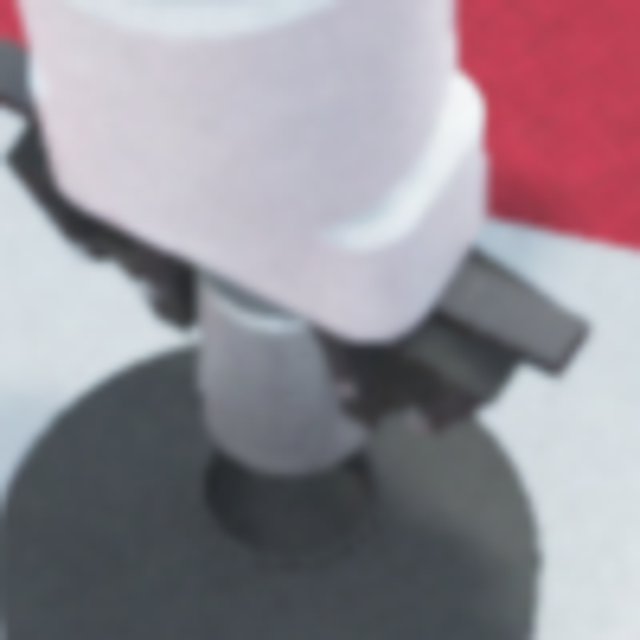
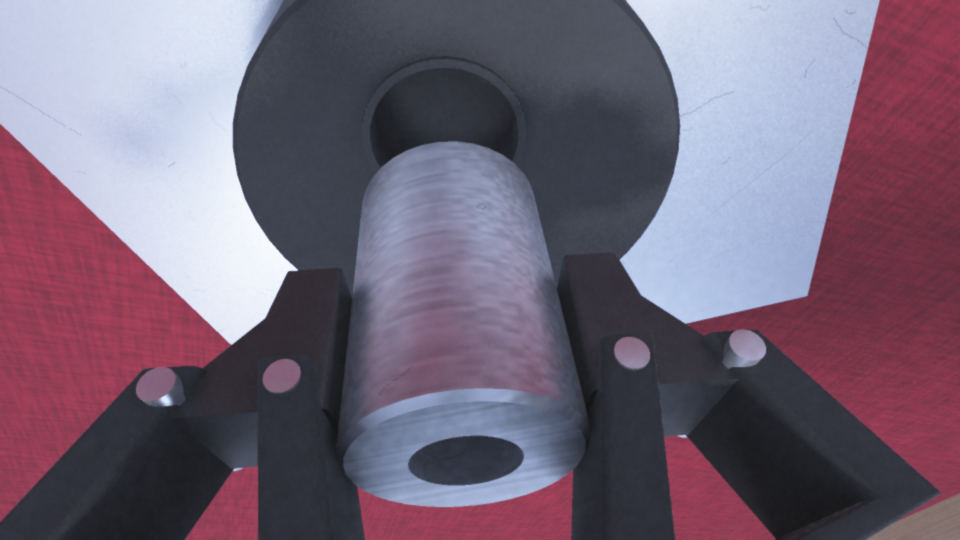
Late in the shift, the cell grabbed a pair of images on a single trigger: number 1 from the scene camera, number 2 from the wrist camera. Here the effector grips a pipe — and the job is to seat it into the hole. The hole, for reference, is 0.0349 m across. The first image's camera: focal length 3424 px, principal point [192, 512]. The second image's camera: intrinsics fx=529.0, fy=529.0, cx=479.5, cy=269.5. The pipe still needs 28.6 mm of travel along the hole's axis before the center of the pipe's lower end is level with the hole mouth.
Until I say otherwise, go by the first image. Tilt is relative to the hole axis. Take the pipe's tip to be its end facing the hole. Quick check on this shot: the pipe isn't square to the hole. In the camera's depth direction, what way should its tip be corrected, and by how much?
Toward the camera, 2°

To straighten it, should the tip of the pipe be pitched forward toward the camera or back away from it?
The tip should be pitched forward toward the camera.

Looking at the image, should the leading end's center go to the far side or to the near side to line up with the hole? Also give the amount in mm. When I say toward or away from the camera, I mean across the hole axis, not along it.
0.2 mm to the near side

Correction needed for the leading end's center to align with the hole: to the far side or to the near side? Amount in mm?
0.2 mm to the near side
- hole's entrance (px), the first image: [289, 485]
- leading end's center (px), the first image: [290, 401]
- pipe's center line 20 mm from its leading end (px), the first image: [288, 343]
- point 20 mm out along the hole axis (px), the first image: [288, 428]
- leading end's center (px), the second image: [449, 215]
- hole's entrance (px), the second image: [445, 140]
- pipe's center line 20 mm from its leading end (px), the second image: [454, 292]
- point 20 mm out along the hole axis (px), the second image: [447, 190]
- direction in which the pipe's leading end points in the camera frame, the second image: [-0.08, -0.73, 0.68]
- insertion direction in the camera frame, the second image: [-0.07, -0.70, 0.71]
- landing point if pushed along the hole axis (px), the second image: [445, 138]
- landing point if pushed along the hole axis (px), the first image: [290, 484]
